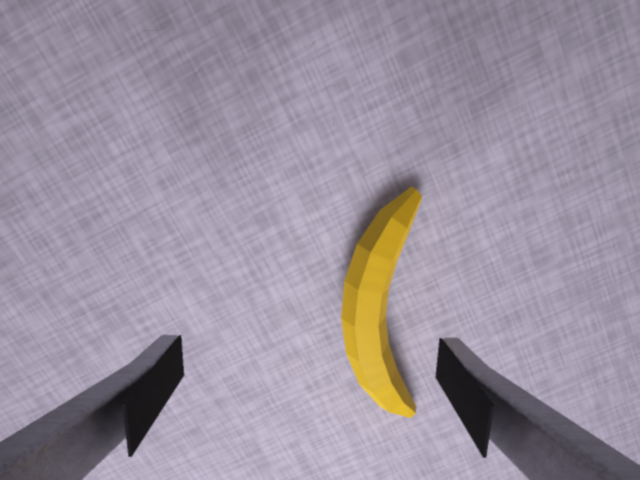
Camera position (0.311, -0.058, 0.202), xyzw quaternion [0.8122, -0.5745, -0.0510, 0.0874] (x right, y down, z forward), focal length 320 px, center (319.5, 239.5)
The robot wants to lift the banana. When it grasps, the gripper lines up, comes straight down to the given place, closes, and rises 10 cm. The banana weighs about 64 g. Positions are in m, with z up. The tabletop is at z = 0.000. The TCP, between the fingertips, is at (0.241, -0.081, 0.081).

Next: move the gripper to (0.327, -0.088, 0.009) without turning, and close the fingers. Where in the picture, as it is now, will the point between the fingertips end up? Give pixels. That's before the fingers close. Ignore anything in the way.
(370, 165)

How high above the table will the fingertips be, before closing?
0.009 m

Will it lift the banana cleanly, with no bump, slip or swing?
No

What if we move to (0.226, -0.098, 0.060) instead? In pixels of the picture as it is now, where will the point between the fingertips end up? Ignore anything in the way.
(332, 367)

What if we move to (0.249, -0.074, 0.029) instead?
(305, 288)

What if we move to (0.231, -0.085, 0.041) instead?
(311, 332)
